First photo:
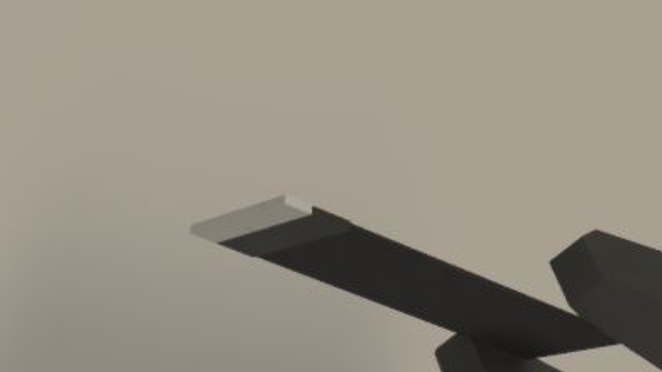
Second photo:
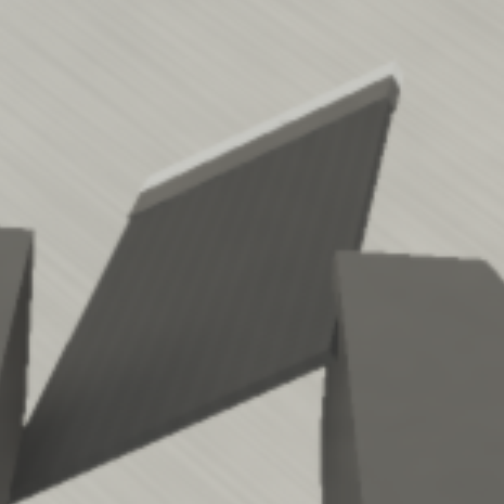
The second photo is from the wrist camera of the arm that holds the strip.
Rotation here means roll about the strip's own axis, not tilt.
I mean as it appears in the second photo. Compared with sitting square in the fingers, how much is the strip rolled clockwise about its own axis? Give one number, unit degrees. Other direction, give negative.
-30.8
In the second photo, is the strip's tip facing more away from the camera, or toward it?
Away
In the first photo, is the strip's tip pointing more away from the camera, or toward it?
Toward
